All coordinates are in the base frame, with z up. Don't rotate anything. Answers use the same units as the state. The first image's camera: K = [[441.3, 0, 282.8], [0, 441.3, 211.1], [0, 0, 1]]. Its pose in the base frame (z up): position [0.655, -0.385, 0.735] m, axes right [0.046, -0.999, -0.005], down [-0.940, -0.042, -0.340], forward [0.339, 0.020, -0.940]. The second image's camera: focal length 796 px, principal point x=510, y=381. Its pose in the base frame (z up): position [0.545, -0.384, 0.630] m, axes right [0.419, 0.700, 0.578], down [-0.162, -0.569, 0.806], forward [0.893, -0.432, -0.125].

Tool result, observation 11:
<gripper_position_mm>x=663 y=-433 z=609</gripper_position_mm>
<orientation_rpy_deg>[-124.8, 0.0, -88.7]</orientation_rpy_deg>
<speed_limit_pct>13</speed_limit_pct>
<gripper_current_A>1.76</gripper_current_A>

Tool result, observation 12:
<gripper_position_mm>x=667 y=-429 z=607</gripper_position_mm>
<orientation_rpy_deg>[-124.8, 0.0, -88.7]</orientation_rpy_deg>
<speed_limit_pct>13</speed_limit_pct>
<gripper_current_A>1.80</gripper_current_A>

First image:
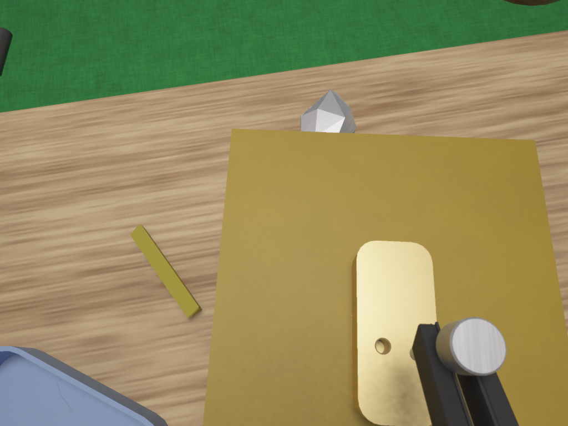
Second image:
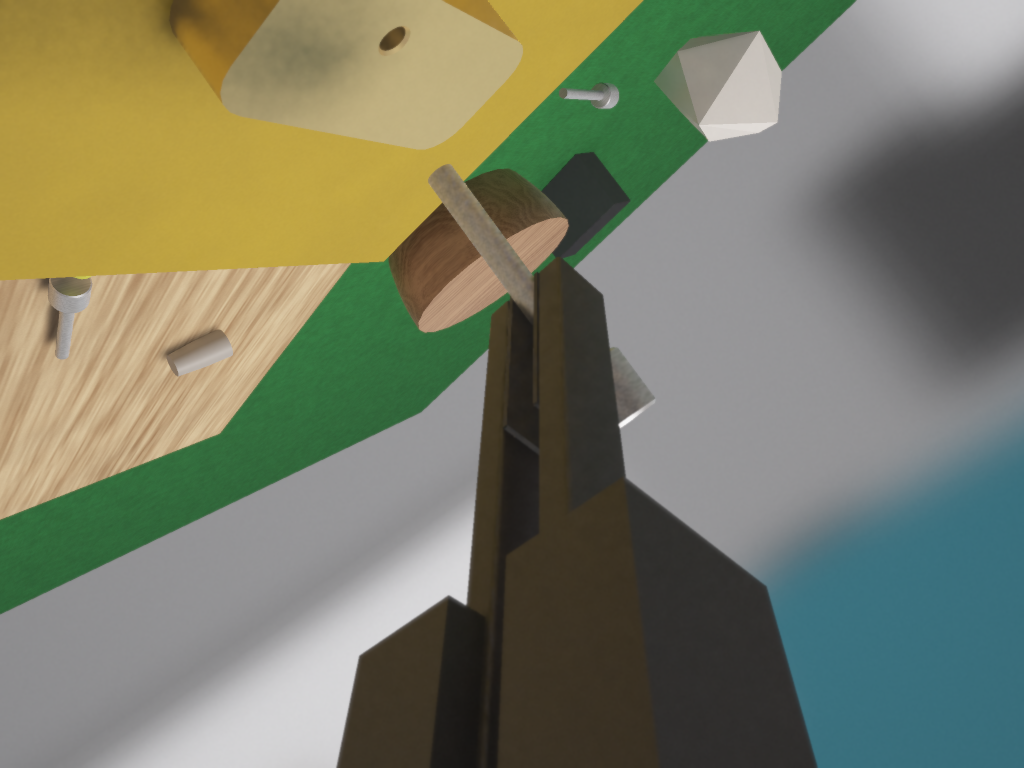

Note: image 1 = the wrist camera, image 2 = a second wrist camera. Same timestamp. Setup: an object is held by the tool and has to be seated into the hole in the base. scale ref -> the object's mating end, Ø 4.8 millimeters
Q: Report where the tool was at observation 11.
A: x=663 y=-433 z=609
